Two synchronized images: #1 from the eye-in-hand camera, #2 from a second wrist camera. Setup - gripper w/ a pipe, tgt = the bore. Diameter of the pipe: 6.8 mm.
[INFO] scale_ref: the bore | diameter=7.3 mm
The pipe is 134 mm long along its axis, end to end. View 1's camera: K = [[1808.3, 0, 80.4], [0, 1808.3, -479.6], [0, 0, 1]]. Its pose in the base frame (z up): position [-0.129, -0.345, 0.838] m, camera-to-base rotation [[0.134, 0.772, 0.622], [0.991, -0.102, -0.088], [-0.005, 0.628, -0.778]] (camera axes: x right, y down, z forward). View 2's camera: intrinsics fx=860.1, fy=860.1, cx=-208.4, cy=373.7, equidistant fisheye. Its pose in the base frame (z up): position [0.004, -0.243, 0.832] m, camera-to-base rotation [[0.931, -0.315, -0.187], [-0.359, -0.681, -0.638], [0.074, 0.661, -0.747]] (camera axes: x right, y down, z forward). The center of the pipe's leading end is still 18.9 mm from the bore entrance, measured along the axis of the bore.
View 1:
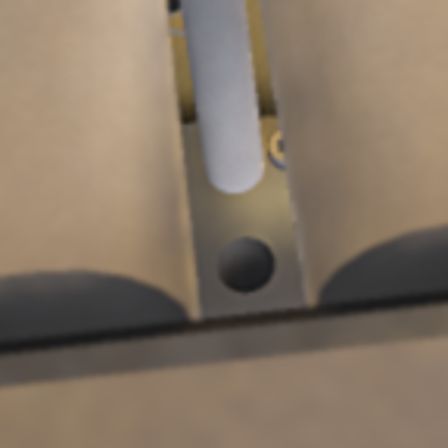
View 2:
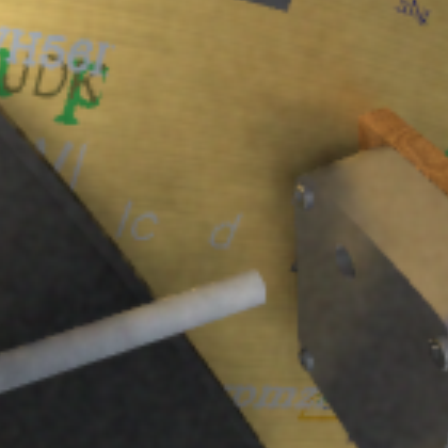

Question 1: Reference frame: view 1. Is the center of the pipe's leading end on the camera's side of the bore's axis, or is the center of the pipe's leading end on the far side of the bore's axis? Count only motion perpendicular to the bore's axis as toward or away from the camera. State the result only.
Far side
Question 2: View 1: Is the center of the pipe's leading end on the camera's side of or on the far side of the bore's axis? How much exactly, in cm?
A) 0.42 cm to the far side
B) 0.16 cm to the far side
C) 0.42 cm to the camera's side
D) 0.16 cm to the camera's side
B
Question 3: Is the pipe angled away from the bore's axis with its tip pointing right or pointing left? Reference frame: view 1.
Left
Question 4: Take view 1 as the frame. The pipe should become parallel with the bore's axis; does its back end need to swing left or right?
Left
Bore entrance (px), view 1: (245, 264)
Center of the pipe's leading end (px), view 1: (234, 165)
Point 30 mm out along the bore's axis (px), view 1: (211, 127)
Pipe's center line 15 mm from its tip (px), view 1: (224, 91)
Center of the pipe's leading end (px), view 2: (258, 285)
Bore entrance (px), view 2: (345, 263)
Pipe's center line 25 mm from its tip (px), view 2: (138, 326)
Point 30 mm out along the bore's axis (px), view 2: (211, 317)
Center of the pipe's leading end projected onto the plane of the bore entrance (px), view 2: (340, 252)
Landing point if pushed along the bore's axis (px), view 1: (254, 249)
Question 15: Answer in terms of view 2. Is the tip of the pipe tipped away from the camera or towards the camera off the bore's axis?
Away
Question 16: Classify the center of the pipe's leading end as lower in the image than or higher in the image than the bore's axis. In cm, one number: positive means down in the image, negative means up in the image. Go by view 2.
-0.22
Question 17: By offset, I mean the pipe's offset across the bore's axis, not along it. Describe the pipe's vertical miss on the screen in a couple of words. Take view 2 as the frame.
Too far up
